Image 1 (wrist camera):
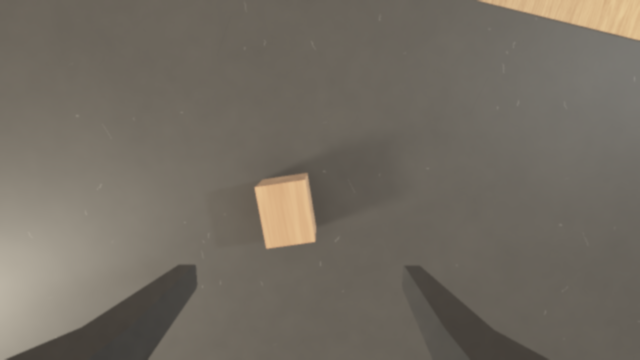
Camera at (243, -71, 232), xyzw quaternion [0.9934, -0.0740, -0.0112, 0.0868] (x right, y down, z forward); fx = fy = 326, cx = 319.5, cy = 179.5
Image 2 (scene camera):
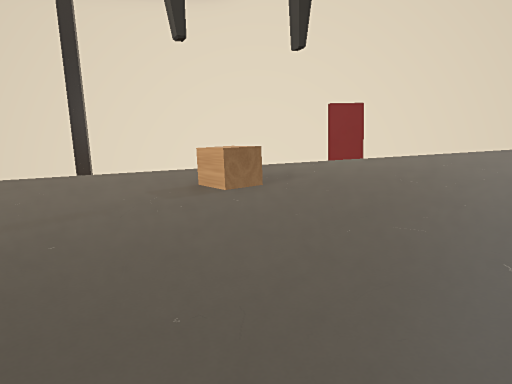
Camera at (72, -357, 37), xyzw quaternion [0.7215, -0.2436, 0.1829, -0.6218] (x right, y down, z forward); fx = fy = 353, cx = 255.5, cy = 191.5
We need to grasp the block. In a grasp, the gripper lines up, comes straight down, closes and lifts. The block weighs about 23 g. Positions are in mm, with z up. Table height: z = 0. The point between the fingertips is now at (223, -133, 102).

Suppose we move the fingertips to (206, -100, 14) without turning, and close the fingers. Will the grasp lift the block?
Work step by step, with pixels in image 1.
Open fingertips: (210, 173) and (340, 173)
Their height above the table: 14 mm
Way in: clear.
The fingers overlap it by 15 mm from their tips.
They meet a corner or a slope.
That's too steep for friction to hold.
Answer: No

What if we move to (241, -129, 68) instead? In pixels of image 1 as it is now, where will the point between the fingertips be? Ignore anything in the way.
(336, 235)

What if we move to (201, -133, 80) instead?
(258, 261)
